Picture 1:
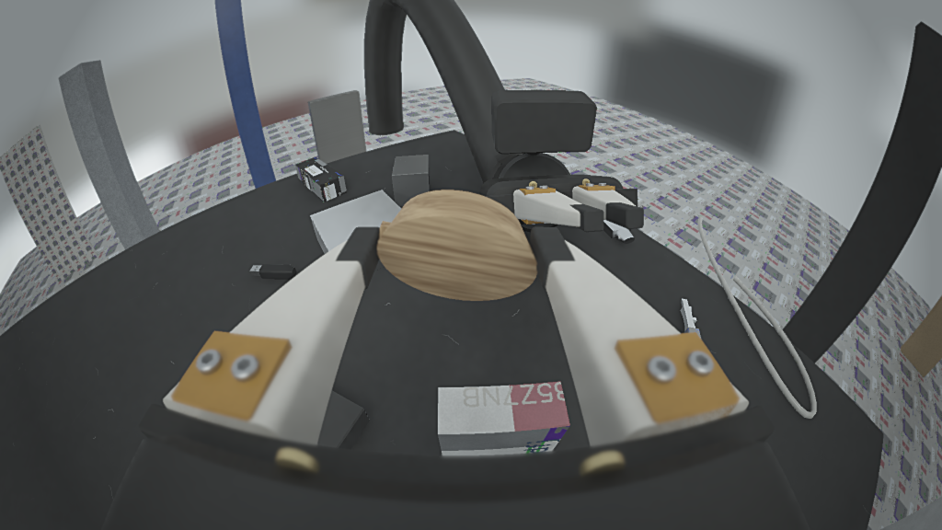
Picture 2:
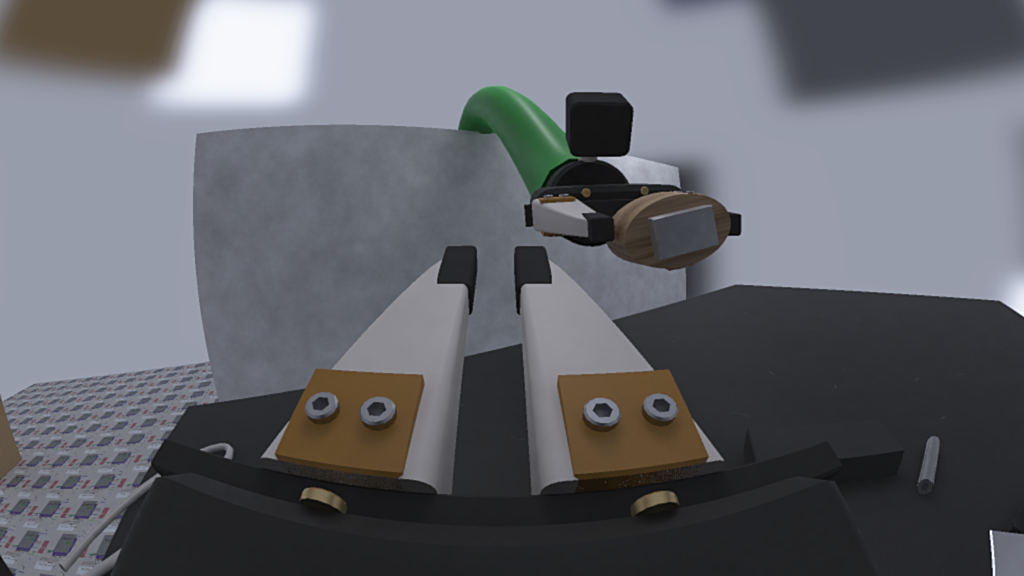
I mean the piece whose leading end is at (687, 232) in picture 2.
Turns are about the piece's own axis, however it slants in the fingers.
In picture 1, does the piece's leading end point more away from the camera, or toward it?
Away

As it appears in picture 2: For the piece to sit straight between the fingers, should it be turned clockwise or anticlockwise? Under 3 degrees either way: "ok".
Clockwise

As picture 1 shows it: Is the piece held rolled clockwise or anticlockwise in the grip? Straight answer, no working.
Clockwise

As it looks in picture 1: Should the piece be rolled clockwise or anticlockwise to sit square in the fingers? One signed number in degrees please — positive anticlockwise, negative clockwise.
11
